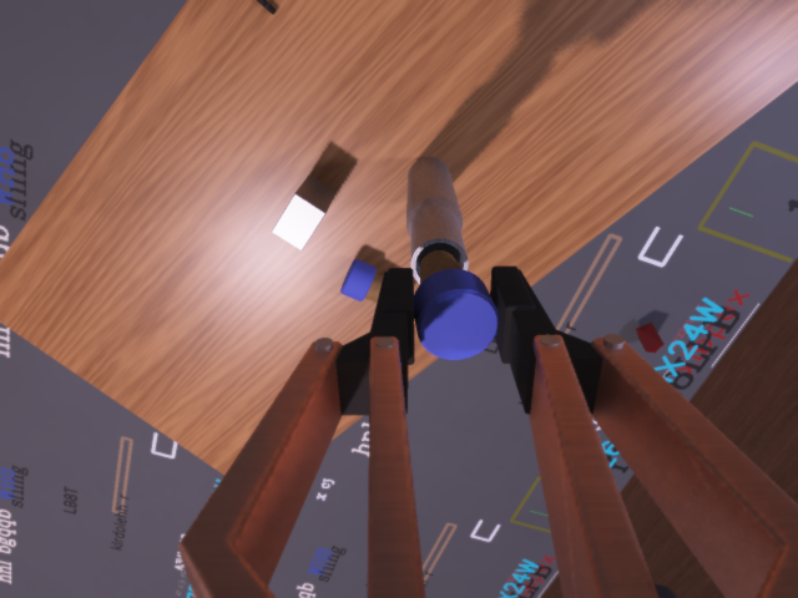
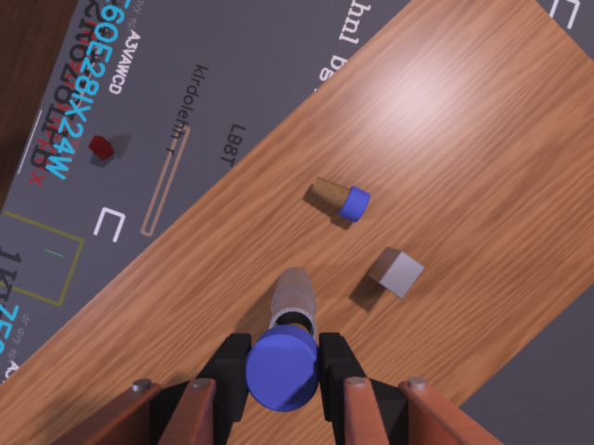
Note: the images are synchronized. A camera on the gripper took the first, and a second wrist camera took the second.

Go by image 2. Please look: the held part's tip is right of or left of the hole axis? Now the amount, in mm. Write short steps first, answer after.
Tip at (294, 338), hole at (293, 331)
Gap along the axis ≈ 5.5 mm
Pushed straight in, it lands at (294, 335)
Its miss has a component of 1.9 px right
Scale that way ≈ 2.2 px/mm
Offset = 1.9 / 2.2 = 0.9 mm
=> Right, 0.9 mm
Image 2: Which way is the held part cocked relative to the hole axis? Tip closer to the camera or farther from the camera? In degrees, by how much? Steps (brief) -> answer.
Tip at (294, 338)
30 mm back along its center line: (286, 361)
If it were straight, that would be at (294, 364)
The difference has a component of 2.6 px closer to the camera
At about 2.76 px/mm, that's 2.6 / 2.76 = 0.9 mm
Its back end leans asin(0.9 / 30) = 2° that way, so its tip points farther from the camera
=> Farther, 2 deg
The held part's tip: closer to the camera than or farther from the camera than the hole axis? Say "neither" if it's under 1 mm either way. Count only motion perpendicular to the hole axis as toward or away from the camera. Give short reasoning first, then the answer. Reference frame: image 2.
Image 2: tip at (294, 338), hole at (293, 331)
Image 1: tip at (438, 267), hole at (439, 265)
Let g be the gap along the axis, d the offset away from image 2's camera, and s the offset to the right in image 2
s ≈ 0.9 mm
In image 2 it looks 3.0 mm out along the axis: 0.27 g + 0.96 d - 0.01 s = 3.0
In image 1 it looks 0.6 mm out along the axis: 0.4 g - 0.91 d - 0.14 s = 0.6
Solving: g = 5.5 mm, d = 1.6 mm
=> Farther
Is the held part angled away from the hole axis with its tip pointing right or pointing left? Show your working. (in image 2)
Tip at (294, 338)
30 mm back along its center line: (286, 361)
If it were straight, that would be at (294, 364)
The difference has a component of 8.4 px left
At about 2.76 px/mm, that's 8.4 / 2.76 = 3.0 mm
Its back end leans asin(3.0 / 30) = 6° that way, so its tip points right
=> Right
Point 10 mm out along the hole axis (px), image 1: (440, 275)
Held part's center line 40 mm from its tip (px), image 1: (457, 322)
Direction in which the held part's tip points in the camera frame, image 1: [-0.07, -0.48, 0.88]
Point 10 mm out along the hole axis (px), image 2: (292, 338)
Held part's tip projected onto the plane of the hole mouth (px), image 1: (437, 261)
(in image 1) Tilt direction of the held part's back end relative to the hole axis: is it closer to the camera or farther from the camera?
Farther
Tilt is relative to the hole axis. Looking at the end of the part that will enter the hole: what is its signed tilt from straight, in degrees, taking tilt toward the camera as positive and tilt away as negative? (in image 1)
3°
